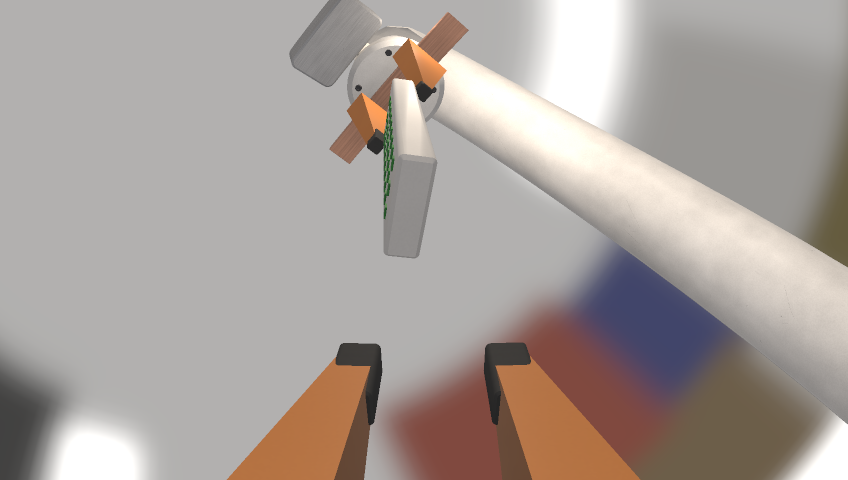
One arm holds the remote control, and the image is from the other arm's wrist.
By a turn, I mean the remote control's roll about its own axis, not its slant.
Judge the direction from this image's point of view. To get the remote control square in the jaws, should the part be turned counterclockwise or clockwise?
clockwise
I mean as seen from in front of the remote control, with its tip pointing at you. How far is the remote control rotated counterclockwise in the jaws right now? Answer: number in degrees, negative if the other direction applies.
32
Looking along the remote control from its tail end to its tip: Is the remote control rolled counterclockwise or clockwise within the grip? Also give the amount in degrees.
clockwise, 32°
